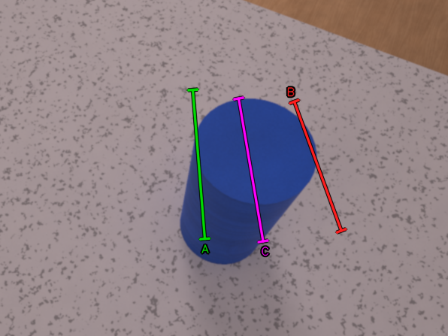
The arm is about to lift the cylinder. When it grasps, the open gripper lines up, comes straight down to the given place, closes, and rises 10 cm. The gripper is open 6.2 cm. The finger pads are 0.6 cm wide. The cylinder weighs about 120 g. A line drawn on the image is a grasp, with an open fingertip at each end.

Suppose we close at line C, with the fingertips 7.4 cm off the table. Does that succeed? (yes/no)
yes
